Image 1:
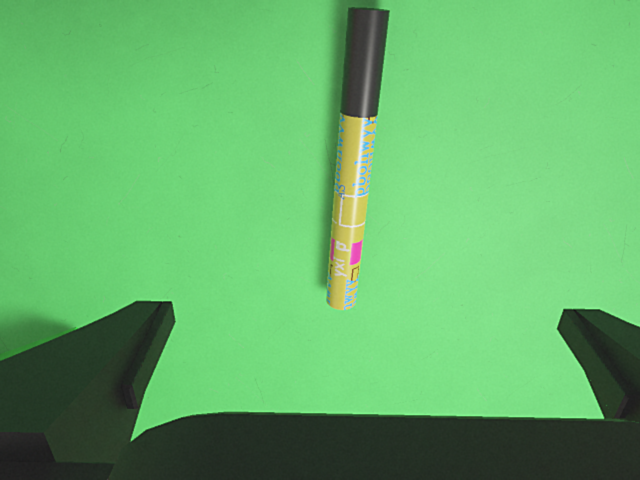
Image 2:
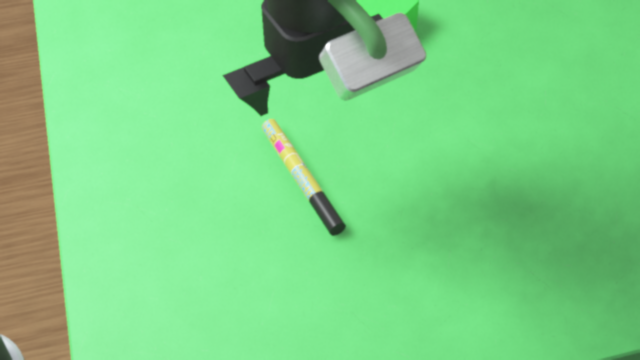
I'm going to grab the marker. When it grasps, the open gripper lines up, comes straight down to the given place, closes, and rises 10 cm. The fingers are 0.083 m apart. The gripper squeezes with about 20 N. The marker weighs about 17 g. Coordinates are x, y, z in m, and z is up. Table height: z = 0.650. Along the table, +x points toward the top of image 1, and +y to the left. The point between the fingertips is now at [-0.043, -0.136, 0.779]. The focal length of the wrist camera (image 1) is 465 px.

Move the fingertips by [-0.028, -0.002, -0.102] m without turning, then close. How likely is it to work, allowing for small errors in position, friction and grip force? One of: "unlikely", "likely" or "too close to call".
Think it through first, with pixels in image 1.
Open fingertips: [255, 214] and [445, 218]
Their height above the table: 0.027 m
Way in: clear.
Between the pads: nothing. They close 0.011 m short of it.
Answer: unlikely
